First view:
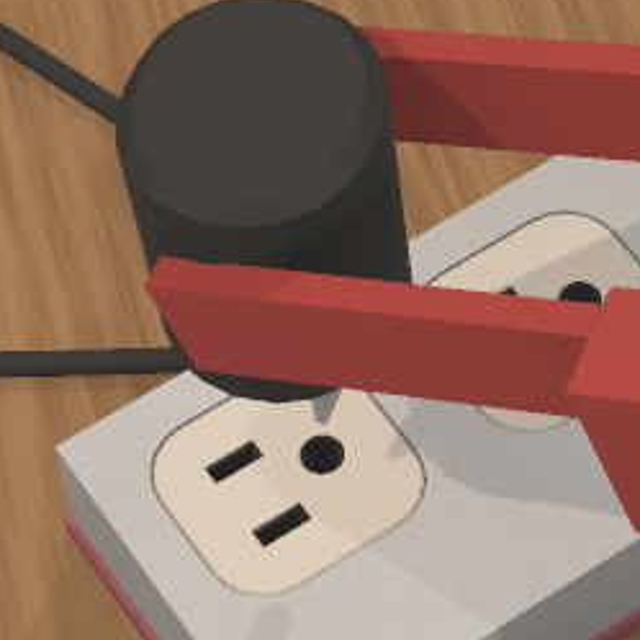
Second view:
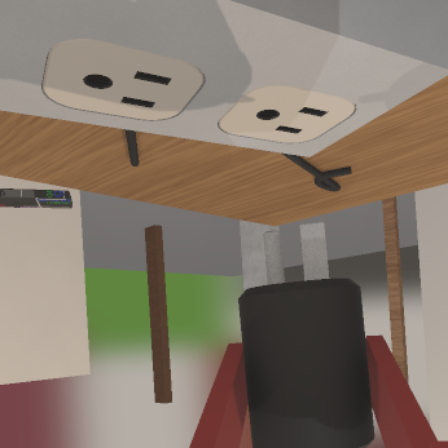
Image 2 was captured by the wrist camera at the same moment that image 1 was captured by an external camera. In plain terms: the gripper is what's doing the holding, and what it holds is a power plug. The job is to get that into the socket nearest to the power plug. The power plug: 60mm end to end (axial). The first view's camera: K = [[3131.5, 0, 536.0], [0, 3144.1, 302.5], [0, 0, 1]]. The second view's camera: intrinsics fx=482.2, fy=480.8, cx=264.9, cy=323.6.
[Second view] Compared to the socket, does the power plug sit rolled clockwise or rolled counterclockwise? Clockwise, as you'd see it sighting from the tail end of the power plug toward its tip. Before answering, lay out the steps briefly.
Across its tip, its midline runs from [263, 232] to [322, 226]
Matched to the socket, that would run from [267, 229] to [316, 229]
So it's rolled about 34° counterclockwise
Final answer: counterclockwise

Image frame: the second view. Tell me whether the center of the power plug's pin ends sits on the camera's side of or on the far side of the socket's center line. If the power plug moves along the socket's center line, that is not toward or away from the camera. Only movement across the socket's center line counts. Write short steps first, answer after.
The second view: tip at [292, 229], socket at [285, 118]
The first view: tip at [300, 361], socket at [287, 475]
Let g be the gap along the axis, d the offset away from the second view's camera, and s the offset to the right in the second view
s ≈ -0.1 mm
In the second view it looks 28.3 mm out along the axis: 0.92 g + 0.4 d = 28.3
In the first view it looks 3.9 mm across the axis (right is positive): -0.86 d - 0.51 s = 3.9
Solving: g = 32.7 mm, d = -4.5 mm
Final answer: camera's side

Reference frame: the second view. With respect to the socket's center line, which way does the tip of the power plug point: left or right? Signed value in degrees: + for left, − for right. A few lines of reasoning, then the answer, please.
Tip at [292, 229]
50 mm back along its center line: [309, 409]
If it were straight, that would be at [304, 410]
The difference has a component of 5.8 px right
At about 3.65 px/mm, that's 5.8 / 3.65 = 1.6 mm
Its tail end leans asin(1.6 / 50) = 2° that way, so its tip points left
Final answer: 2
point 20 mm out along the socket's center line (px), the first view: [277, 401]
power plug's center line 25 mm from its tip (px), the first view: [281, 259]
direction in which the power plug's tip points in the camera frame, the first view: [0.04, 0.53, 0.85]
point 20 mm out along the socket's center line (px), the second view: [290, 187]
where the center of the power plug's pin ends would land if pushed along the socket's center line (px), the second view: [285, 111]
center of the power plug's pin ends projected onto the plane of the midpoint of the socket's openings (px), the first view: [317, 484]

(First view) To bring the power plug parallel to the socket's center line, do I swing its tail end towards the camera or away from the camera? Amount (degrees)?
1° away
